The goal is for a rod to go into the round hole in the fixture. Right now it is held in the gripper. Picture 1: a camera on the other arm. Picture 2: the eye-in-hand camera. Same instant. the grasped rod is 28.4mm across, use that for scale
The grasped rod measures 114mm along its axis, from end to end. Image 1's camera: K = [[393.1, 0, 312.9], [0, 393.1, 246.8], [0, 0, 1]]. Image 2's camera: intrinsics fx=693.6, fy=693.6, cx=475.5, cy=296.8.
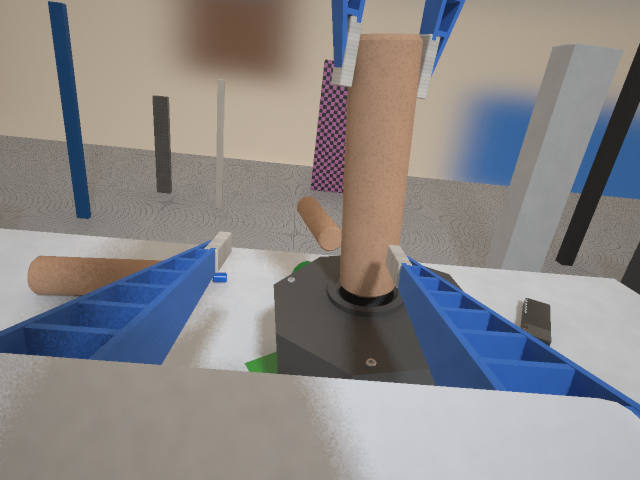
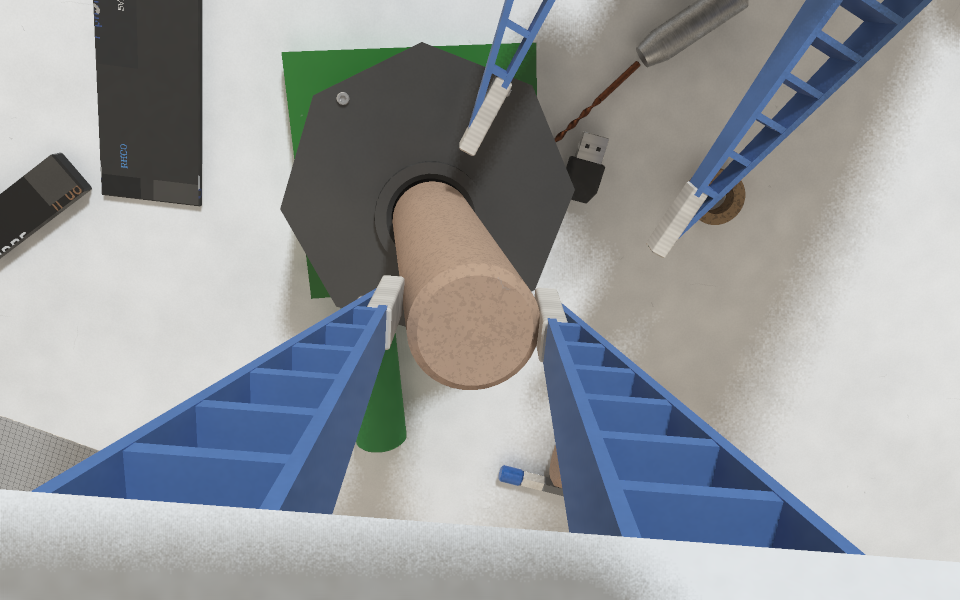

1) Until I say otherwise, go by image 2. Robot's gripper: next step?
It's lined up and straight, so push it straight in.
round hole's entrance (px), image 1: (366, 288)
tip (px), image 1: (366, 284)
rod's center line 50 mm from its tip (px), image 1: (374, 192)
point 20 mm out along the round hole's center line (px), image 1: (369, 254)
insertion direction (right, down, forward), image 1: [0.00, 0.89, 0.45]
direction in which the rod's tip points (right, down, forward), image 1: [-0.01, 0.89, 0.45]
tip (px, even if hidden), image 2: (431, 219)
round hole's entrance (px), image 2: (431, 218)
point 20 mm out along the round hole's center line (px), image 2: (436, 230)
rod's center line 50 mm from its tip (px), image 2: (445, 254)
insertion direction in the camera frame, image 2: [-0.14, -0.31, 0.94]
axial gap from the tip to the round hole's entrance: 2.6 mm
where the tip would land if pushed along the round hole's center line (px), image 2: (431, 218)
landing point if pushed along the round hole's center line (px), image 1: (366, 288)
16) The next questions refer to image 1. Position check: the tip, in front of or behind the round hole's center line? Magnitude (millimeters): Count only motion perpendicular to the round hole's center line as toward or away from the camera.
0.0 mm
